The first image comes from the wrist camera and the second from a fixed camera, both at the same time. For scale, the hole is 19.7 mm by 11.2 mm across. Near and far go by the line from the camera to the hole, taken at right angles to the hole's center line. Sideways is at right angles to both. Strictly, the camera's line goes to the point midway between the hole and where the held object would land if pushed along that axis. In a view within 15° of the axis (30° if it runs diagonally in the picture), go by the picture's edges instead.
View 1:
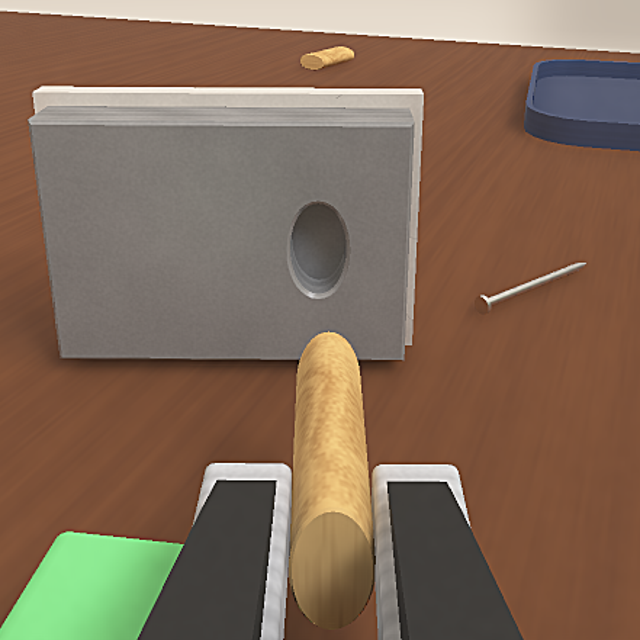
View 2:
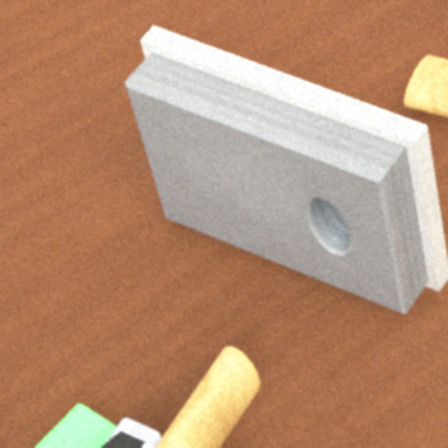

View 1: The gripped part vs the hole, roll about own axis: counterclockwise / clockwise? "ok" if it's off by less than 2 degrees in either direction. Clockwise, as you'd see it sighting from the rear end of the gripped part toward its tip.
ok

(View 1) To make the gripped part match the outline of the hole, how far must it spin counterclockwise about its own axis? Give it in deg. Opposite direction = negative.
0

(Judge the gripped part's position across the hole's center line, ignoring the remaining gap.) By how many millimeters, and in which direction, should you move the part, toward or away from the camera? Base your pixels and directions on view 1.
2.7 mm toward the camera

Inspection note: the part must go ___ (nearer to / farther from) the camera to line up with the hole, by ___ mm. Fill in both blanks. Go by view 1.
Nearer to, 2.7 mm

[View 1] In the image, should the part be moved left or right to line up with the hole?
Left

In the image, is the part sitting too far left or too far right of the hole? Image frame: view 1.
Right

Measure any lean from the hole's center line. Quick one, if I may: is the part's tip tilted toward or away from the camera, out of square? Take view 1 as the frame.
Toward

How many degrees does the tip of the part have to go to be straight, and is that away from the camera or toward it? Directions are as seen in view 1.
2°, away from the camera
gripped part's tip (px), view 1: (328, 382)
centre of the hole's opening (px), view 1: (318, 251)
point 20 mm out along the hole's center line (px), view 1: (315, 298)
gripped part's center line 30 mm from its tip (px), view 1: (331, 538)
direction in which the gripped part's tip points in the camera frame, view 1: [-0.02, -0.39, 0.92]
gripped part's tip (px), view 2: (241, 369)
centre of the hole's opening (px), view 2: (328, 226)
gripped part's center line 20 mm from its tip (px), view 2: (193, 439)
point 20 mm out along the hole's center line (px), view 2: (283, 288)
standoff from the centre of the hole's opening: 41.7 mm
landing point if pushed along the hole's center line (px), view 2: (338, 237)
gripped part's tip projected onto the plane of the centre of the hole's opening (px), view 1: (330, 264)
